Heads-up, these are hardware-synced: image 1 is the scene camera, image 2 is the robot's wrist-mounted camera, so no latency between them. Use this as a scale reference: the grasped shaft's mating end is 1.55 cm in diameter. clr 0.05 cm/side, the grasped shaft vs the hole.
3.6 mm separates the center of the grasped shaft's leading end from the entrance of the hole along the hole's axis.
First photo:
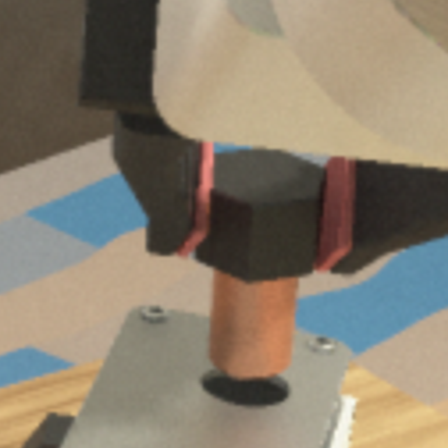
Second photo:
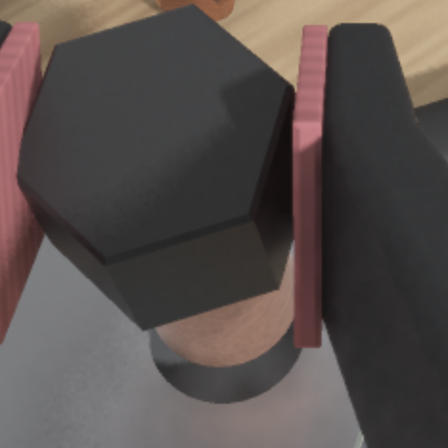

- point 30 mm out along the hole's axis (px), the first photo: [265, 237]
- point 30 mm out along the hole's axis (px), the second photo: [193, 187]
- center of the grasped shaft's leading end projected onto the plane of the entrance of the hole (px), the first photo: [246, 382]

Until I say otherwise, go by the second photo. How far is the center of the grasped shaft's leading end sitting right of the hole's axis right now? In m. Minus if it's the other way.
0.0007

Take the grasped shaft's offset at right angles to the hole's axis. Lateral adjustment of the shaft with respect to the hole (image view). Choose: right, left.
Left
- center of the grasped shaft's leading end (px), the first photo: [249, 365]
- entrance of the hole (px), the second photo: [226, 327]
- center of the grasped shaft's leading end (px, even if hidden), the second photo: [227, 300]

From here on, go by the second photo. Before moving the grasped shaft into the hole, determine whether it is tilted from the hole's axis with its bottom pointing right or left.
right
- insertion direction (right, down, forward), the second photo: [0.04, 0.56, 0.83]
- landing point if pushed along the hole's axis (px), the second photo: [230, 315]
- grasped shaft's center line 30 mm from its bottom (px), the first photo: [259, 220]
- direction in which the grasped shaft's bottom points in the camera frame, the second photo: [0.11, 0.50, 0.86]
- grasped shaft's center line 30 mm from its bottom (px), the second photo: [170, 173]

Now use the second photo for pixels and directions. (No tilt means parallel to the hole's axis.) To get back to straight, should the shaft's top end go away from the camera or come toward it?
Away
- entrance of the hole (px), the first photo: [245, 385]

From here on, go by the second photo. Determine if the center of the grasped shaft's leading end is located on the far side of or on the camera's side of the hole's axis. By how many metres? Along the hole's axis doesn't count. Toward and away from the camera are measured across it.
far side, 0.0012 m

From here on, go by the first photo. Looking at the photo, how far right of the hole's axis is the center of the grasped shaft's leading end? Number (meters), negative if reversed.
0.0001

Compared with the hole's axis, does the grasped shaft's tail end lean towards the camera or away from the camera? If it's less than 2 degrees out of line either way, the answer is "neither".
towards

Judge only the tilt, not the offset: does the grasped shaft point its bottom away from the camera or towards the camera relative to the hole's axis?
away
